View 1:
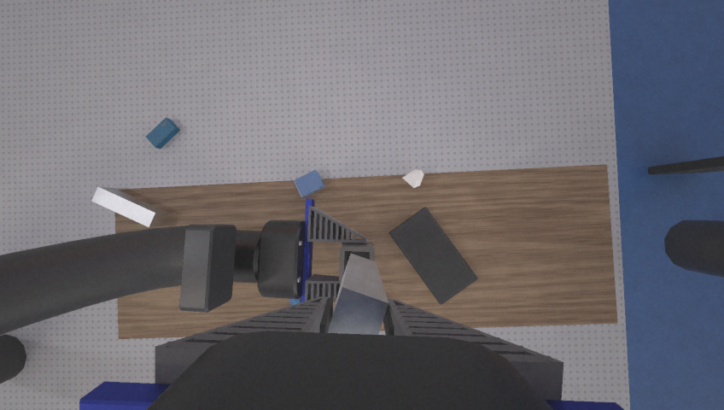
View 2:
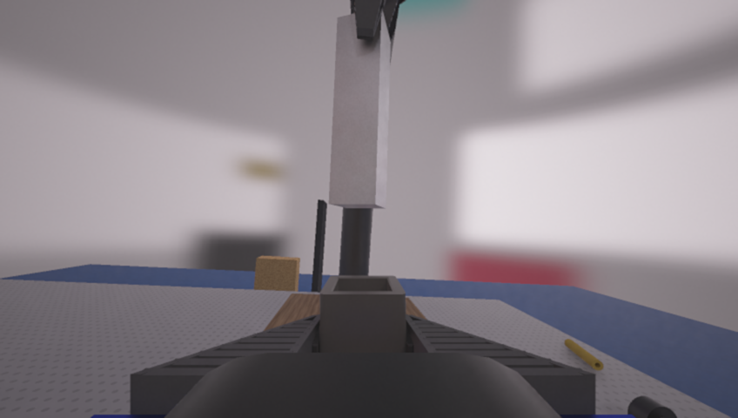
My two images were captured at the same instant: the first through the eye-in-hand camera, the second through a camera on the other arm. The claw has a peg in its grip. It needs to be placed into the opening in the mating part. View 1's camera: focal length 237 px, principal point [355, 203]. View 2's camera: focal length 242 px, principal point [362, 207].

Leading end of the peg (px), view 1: [359, 270]
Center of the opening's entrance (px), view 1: [356, 264]
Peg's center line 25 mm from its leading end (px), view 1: [358, 279]
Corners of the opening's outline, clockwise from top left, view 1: [344, 251], [369, 252], [369, 277], [343, 277]
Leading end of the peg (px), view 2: [358, 206]
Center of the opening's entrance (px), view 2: [362, 283]
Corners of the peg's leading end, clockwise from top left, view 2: [328, 203], [375, 204], [385, 208], [345, 208]
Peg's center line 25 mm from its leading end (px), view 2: [361, 151]
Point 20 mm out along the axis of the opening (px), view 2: [362, 236]
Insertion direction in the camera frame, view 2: [0.00, 1.00, -0.07]
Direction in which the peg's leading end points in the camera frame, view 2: [-0.04, 1.00, -0.08]
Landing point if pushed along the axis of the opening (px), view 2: [358, 282]
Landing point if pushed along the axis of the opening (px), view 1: [359, 262]
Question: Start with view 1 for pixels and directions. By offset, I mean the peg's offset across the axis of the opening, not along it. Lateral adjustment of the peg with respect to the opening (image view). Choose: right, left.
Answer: Left
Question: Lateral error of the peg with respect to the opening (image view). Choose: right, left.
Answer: Right
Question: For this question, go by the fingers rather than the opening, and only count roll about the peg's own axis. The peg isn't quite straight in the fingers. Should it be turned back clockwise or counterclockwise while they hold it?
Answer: It should be turned back counterclockwise, 17 degrees.
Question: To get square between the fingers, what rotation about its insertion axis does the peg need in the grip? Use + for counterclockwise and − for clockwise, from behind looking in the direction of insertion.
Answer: 17°
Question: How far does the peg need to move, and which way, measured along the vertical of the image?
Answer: 1.6 mm toward the bottom
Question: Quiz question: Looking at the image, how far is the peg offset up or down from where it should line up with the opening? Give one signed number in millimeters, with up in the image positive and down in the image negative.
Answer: +1.6 mm
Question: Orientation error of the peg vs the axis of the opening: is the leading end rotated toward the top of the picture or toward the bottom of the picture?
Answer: Up
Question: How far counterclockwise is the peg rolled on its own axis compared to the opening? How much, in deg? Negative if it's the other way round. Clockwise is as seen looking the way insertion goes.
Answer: -17
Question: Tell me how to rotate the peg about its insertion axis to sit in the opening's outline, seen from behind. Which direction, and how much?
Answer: Counterclockwise, 17 degrees
